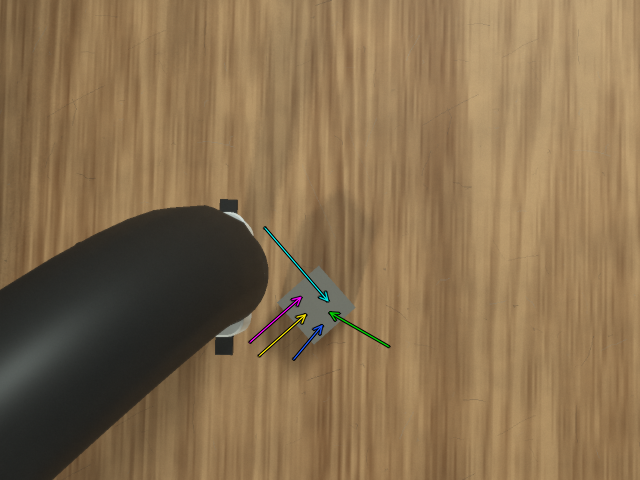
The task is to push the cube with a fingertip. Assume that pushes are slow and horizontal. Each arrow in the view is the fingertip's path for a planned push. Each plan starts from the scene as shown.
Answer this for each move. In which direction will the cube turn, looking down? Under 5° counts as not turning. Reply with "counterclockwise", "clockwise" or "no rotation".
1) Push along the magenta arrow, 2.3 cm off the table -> clockwise
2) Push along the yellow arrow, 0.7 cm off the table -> no rotation
